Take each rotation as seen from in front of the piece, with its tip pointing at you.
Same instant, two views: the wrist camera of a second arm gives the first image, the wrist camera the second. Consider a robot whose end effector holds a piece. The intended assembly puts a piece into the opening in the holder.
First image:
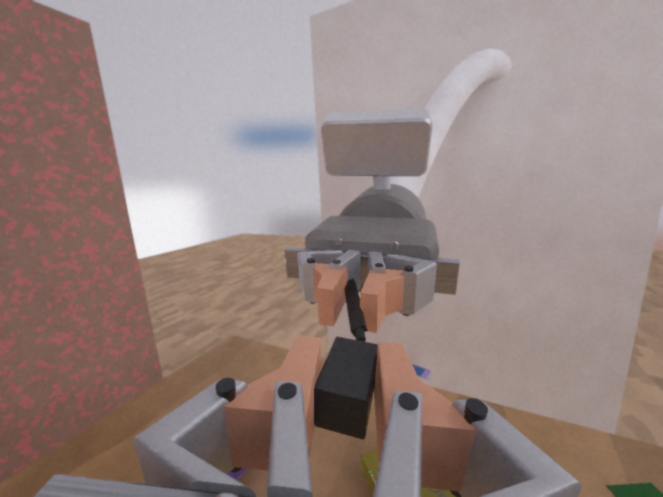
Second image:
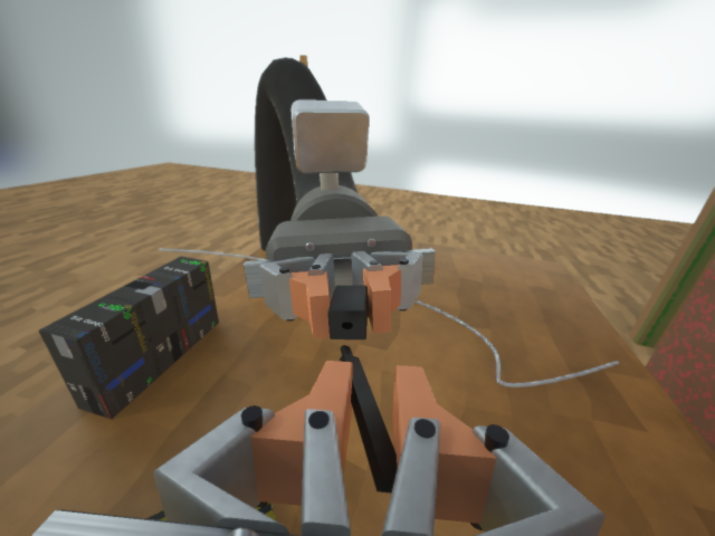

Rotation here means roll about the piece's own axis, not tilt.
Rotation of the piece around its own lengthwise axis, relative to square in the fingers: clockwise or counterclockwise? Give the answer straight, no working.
counterclockwise
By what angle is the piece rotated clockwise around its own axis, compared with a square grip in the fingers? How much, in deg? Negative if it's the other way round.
-27
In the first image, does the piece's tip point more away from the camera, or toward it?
toward
